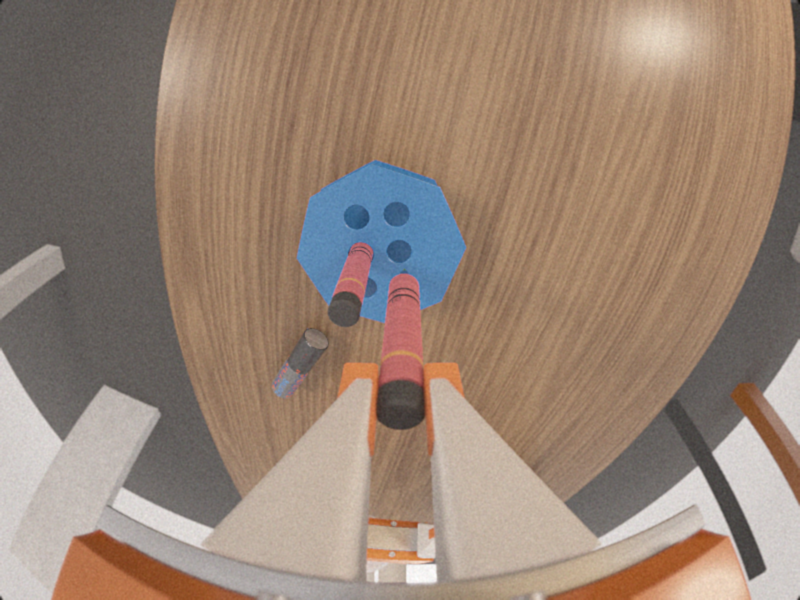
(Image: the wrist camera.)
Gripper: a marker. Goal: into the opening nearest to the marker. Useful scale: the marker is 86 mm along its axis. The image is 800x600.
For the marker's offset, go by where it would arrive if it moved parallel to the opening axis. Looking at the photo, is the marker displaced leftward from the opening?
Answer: No
